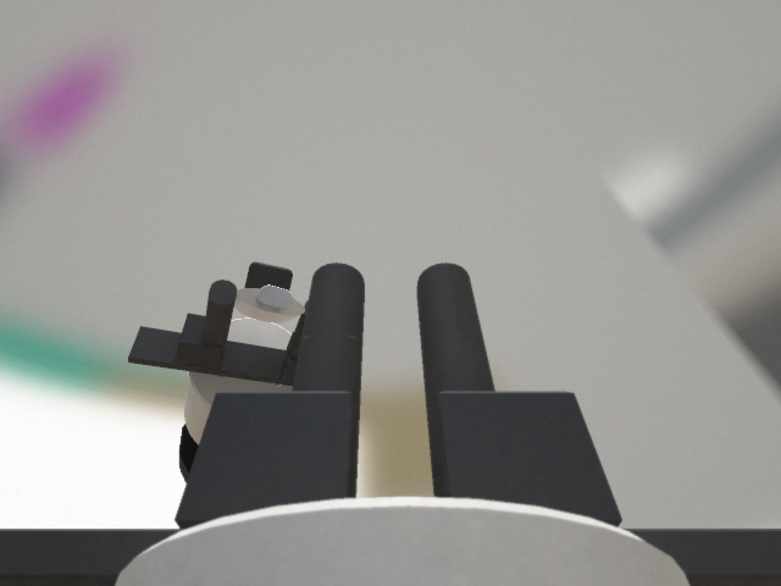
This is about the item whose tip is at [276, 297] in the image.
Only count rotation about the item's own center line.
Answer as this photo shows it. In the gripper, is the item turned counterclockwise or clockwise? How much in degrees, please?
Clockwise, 4 degrees
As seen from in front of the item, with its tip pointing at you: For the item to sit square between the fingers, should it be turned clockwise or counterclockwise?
Counterclockwise
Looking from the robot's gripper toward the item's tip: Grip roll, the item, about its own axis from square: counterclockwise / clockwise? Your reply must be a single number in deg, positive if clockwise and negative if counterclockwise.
-4
